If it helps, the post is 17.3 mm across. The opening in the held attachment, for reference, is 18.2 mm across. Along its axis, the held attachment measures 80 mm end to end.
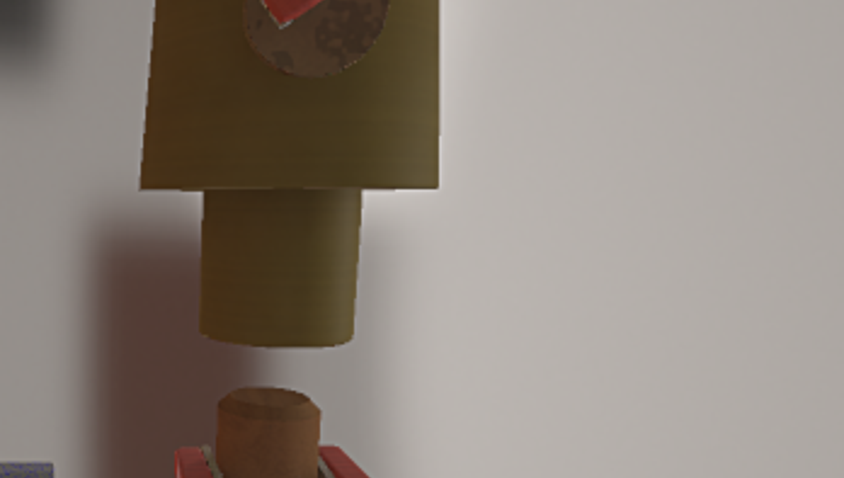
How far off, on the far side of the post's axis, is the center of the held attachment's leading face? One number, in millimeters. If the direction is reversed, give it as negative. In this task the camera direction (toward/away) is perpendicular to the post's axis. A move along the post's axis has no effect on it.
-5
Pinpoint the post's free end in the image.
(268, 396)
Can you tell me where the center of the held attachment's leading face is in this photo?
(273, 334)
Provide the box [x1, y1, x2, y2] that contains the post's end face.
[229, 386, 309, 406]
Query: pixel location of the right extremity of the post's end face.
(309, 398)
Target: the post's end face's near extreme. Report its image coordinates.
(268, 405)
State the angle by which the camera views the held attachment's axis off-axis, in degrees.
80 deg
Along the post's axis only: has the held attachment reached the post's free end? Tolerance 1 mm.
No
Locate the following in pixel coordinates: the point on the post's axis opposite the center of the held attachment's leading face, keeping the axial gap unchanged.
(272, 329)
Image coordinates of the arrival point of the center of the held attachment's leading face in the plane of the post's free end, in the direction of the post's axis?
(270, 404)
